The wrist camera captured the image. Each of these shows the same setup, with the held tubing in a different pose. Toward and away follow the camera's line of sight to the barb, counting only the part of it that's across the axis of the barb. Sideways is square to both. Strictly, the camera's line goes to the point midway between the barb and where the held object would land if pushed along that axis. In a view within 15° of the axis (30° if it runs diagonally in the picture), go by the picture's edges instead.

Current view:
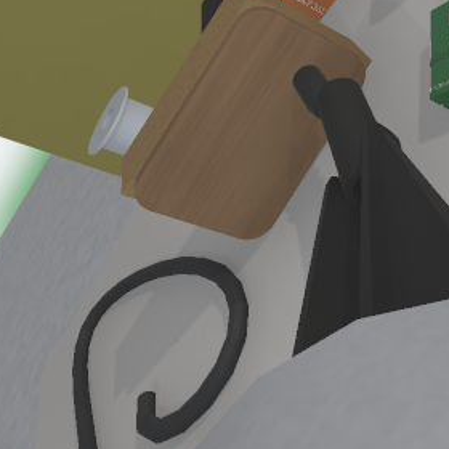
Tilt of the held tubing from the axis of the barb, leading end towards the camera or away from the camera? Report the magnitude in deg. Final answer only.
Towards, 1.8 degrees
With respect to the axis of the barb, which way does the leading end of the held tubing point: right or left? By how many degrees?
Right, 9.2 degrees
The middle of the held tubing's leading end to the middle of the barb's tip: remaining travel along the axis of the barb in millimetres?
1.4 mm

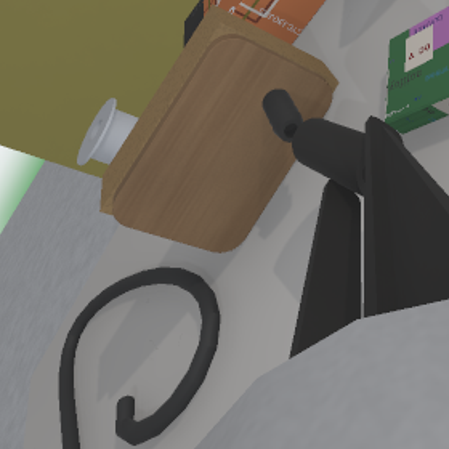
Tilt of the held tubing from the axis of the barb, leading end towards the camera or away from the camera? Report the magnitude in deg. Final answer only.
Away, 12.8 degrees
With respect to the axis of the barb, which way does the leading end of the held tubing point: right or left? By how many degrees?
Left, 15.7 degrees
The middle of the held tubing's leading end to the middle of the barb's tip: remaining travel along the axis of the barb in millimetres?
15.8 mm

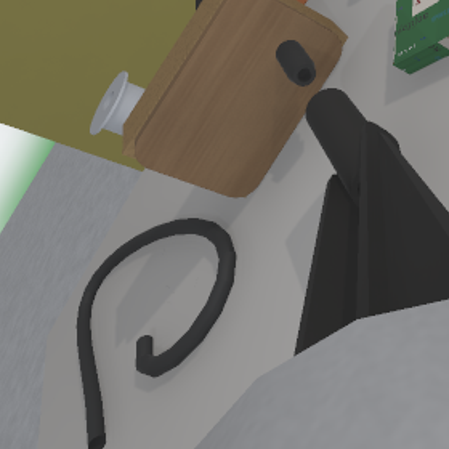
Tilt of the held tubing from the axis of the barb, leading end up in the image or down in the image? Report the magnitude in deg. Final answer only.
0.0 degrees
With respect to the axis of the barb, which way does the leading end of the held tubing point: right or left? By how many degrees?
0.0 degrees
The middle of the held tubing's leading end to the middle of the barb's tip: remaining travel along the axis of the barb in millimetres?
27.2 mm

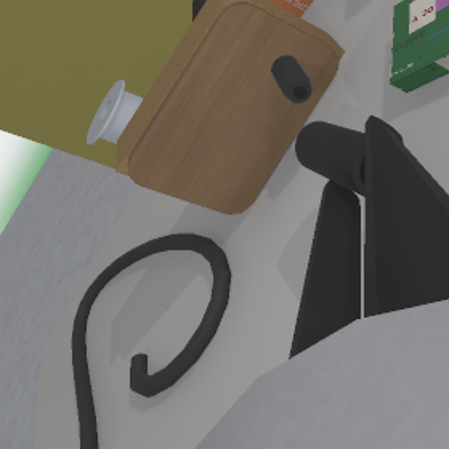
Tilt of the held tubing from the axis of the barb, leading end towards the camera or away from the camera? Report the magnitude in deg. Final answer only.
Away, 15.8 degrees
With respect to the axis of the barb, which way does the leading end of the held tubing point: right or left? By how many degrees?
Left, 15.3 degrees
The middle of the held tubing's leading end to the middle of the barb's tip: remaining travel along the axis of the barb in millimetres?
25.7 mm

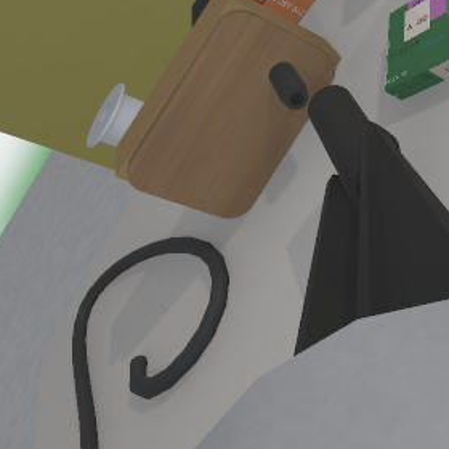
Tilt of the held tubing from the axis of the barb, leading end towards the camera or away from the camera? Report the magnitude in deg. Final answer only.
Towards, 0.9 degrees
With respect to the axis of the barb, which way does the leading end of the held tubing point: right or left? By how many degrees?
Right, 2.1 degrees
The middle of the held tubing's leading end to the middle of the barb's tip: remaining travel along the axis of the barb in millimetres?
26.6 mm

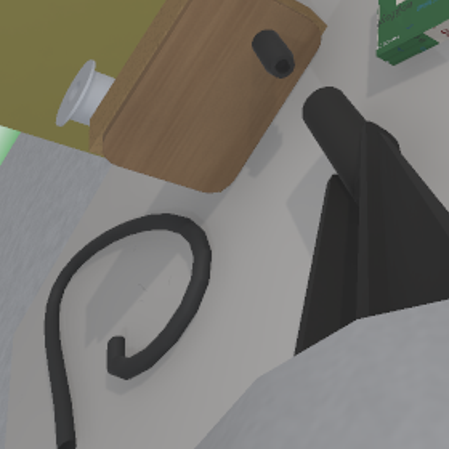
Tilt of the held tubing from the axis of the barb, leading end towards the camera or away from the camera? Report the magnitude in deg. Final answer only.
0.0 degrees
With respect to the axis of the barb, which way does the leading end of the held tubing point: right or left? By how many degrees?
0.0 degrees
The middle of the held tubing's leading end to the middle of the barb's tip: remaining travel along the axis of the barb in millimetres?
23.3 mm

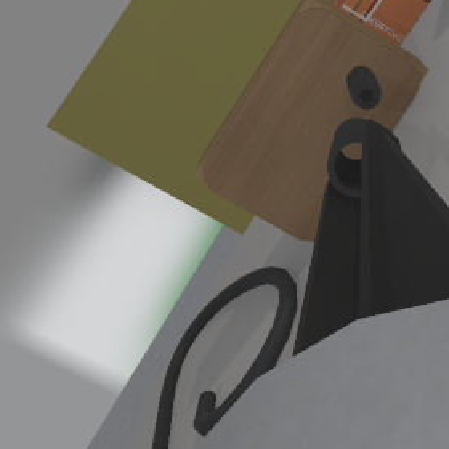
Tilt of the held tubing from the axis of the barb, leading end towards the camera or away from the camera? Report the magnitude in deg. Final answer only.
Away, 13.7 degrees
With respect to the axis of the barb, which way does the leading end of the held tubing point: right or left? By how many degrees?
Right, 1.2 degrees
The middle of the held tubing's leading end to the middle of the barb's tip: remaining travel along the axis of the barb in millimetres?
6.8 mm

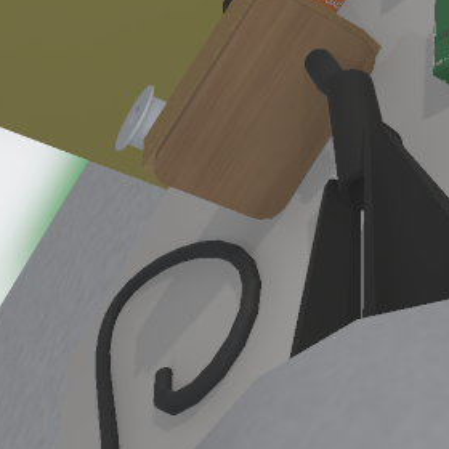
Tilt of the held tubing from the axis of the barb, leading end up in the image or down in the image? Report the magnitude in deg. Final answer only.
Up, 14.4 degrees
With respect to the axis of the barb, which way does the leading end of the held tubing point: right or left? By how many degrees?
Right, 10.6 degrees
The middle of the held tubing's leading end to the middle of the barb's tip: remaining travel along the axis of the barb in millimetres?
9.7 mm
